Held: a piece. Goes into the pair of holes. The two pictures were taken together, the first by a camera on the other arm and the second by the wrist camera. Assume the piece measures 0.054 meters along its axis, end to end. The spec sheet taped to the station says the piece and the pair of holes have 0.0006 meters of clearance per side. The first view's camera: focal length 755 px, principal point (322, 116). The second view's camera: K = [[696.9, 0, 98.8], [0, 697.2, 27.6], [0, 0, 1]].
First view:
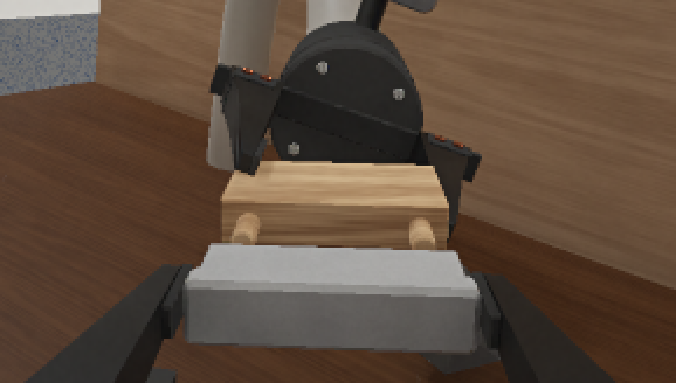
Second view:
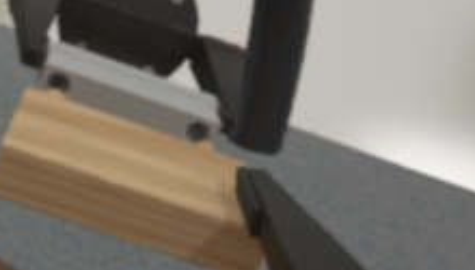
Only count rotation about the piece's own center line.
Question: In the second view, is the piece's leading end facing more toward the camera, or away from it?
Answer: Away
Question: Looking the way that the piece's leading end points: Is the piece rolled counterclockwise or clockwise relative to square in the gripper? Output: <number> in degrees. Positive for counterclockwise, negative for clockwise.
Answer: -18
